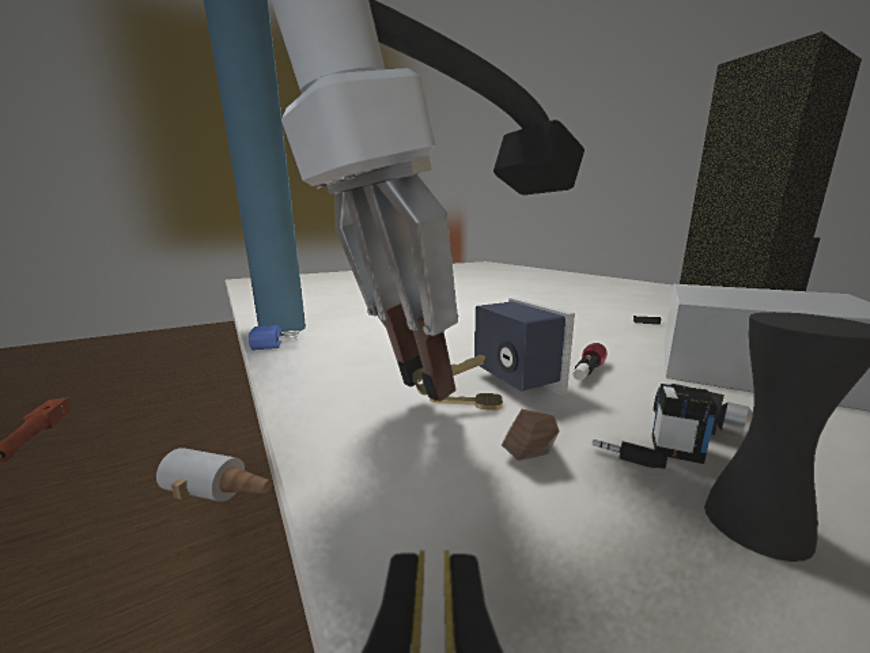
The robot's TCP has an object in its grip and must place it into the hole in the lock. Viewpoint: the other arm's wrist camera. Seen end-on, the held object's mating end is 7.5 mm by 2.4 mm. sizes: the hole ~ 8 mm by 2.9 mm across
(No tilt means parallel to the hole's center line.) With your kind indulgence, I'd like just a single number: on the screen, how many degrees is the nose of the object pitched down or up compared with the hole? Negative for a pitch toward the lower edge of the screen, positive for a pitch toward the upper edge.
+10°
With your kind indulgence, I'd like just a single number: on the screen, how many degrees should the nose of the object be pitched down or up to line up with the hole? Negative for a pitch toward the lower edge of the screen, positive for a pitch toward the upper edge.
-10°
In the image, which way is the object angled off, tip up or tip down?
Tip up
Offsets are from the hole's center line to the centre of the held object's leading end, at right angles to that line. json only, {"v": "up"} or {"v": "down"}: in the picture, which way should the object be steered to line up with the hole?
{"v": "down"}
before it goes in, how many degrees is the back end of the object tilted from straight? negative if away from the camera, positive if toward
-15°
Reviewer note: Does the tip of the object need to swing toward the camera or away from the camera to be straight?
The tip needs to swing 15° away from the camera.
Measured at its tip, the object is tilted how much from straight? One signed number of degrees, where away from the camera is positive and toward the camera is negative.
-15°
